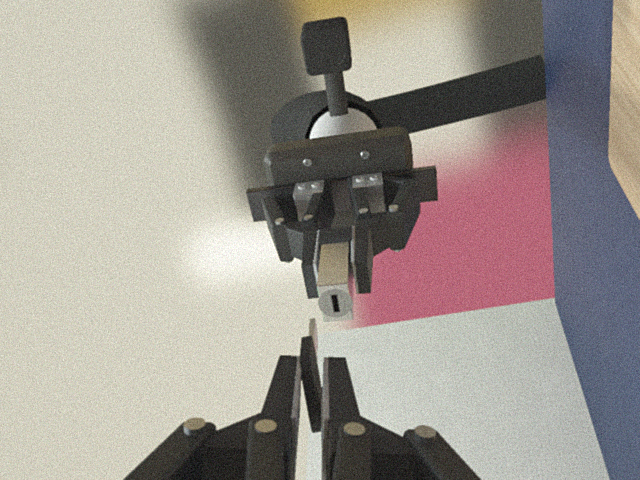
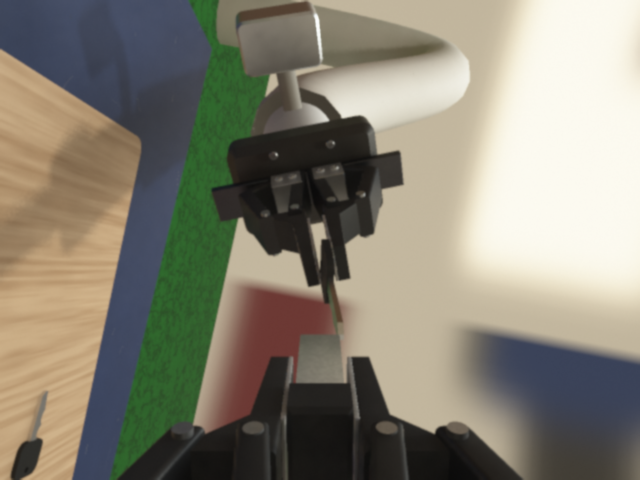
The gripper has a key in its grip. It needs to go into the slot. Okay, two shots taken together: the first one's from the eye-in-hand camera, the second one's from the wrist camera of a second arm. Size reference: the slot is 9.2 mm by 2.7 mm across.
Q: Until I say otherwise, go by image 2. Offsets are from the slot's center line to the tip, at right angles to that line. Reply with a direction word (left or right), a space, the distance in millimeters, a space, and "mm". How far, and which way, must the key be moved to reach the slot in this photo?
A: left 7.6 mm
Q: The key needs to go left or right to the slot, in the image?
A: Left
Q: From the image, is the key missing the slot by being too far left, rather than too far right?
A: No
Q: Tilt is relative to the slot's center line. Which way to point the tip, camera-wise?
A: Toward the camera.
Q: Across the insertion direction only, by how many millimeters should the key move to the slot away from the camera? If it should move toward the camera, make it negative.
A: +1.4 mm
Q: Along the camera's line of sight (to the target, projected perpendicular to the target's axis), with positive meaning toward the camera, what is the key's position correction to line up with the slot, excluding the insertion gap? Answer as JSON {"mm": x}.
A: {"mm": -1.4}
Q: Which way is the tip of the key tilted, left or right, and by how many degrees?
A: Right, 5 degrees
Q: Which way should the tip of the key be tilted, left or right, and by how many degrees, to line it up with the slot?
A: Left, 5 degrees
